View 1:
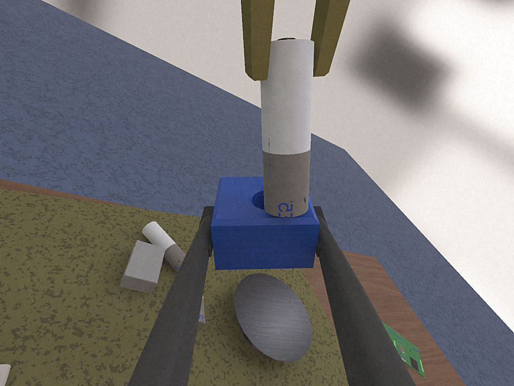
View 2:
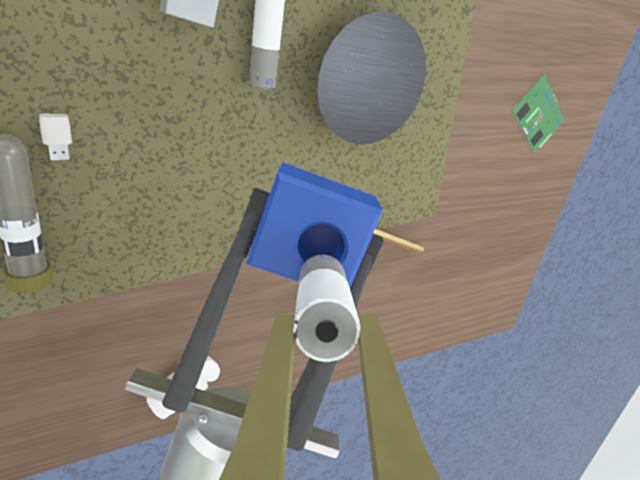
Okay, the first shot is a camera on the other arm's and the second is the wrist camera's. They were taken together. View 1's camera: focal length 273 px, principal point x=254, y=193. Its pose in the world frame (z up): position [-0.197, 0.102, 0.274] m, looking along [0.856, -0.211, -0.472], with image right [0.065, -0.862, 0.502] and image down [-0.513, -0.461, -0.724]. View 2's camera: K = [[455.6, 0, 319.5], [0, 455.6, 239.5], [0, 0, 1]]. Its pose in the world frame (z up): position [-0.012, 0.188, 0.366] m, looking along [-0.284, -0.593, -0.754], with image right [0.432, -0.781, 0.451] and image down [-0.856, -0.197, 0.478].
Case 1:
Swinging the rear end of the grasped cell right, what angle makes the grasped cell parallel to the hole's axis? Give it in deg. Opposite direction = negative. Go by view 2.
-1
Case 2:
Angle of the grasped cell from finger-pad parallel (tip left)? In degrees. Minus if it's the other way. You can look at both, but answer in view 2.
+1
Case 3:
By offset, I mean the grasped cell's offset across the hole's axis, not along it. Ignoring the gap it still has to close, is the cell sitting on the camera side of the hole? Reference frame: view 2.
No
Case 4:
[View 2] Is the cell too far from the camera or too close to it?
Too far from the camera, by 13.7 mm.
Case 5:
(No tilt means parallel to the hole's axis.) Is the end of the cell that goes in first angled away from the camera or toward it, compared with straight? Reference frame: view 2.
away
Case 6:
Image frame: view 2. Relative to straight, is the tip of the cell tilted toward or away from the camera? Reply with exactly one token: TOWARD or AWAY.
AWAY
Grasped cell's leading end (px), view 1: x=286, y=207
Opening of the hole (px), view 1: x=272, y=197
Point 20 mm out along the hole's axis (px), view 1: x=274, y=162
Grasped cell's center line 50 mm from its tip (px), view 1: x=286, y=98
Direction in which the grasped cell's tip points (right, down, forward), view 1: [0.04, 0.93, 0.38]
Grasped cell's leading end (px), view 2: x=322, y=276
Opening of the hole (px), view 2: x=321, y=247
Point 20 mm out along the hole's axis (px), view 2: x=321, y=263
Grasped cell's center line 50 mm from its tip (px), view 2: x=325, y=310
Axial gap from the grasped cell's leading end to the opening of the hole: 1.6 mm
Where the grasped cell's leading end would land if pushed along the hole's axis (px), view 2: x=322, y=275
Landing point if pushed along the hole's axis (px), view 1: x=285, y=210
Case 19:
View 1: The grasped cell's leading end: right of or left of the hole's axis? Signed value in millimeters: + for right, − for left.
+6.9
